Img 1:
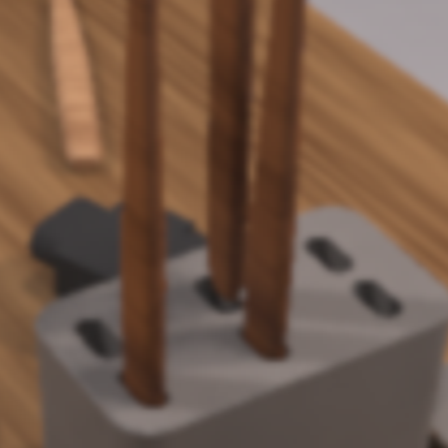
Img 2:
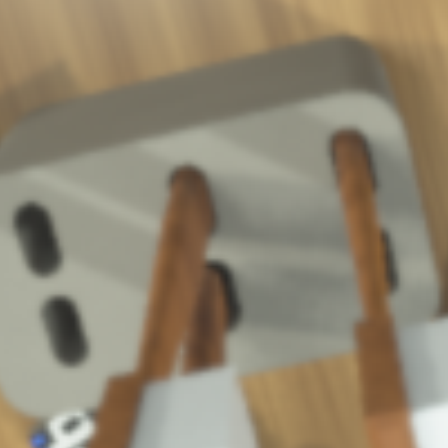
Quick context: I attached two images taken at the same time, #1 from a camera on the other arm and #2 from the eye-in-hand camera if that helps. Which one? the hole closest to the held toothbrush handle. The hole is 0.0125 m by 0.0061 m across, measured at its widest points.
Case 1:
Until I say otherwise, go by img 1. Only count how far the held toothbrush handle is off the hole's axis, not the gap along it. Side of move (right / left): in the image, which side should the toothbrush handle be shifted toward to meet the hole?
Left

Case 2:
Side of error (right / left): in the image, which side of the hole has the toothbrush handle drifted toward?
Right
